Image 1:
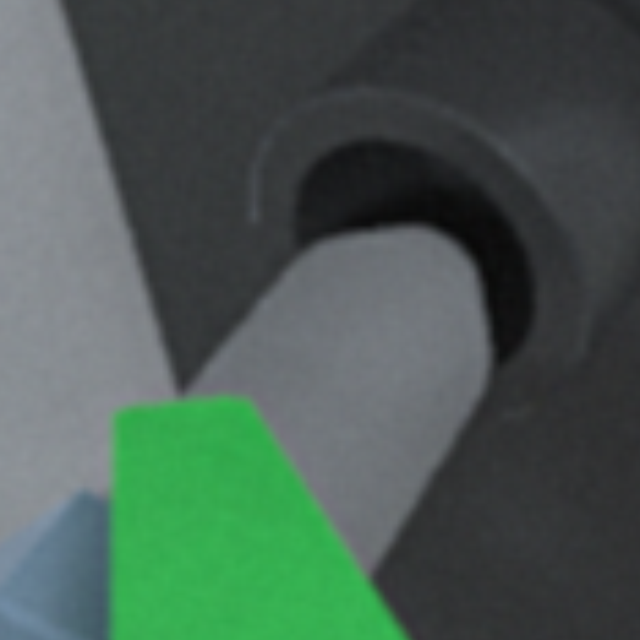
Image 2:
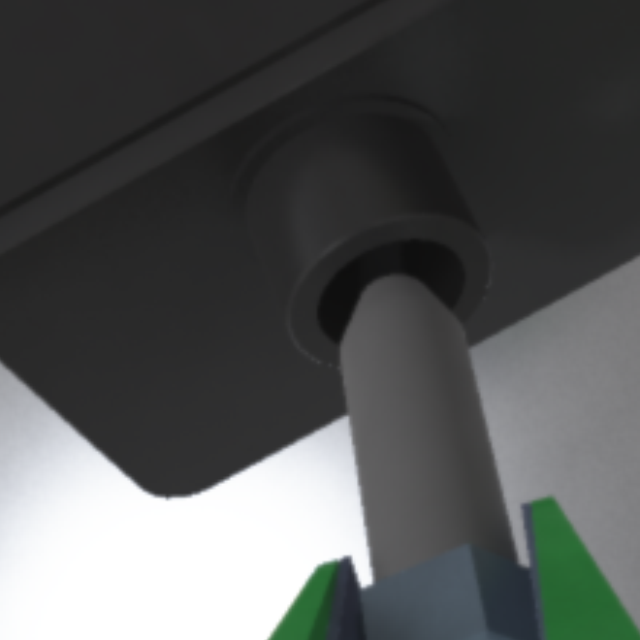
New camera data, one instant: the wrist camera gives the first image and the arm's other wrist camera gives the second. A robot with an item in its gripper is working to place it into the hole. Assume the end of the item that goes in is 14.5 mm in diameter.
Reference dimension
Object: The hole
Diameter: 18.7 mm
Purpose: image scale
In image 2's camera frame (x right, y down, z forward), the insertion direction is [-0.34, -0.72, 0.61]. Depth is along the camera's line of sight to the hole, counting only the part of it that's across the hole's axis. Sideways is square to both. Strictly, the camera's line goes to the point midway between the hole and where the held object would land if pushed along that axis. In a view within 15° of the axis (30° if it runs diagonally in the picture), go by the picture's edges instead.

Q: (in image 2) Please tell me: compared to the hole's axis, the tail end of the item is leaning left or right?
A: left
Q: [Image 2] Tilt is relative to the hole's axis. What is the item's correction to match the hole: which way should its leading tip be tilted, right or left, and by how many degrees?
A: Left, 8 degrees
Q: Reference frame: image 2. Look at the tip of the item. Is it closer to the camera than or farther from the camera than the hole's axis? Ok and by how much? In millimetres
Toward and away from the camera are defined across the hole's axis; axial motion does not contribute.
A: closer, 2.0 mm
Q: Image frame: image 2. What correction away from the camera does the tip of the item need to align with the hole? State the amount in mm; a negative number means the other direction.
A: 2.0
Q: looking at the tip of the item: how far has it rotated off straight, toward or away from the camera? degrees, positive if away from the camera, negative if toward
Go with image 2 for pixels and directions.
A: +13°
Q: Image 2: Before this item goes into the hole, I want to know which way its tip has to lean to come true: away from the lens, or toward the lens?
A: Toward the lens
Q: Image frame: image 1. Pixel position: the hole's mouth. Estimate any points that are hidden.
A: (411, 260)
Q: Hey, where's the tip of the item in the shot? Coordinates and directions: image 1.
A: (417, 285)
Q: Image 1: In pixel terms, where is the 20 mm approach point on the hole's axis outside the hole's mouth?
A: (255, 419)
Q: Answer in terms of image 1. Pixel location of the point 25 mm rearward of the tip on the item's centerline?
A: (293, 457)
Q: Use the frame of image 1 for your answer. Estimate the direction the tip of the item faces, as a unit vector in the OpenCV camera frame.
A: [0.41, -0.28, 0.87]
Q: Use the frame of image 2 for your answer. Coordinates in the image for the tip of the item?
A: (394, 303)
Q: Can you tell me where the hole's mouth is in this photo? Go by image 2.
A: (391, 296)
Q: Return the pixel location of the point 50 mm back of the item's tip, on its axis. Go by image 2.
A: (455, 624)
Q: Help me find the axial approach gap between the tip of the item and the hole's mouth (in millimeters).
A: 2.8 mm
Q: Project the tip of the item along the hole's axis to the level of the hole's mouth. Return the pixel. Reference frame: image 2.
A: (387, 286)
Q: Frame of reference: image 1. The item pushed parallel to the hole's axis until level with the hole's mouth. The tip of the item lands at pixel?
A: (437, 264)
